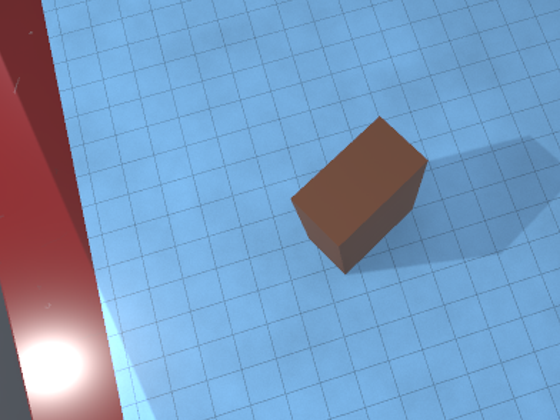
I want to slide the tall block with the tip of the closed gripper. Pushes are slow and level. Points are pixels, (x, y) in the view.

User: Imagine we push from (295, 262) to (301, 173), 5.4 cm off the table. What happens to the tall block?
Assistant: It slides, and turns clockwise by about 25° (seen from above).
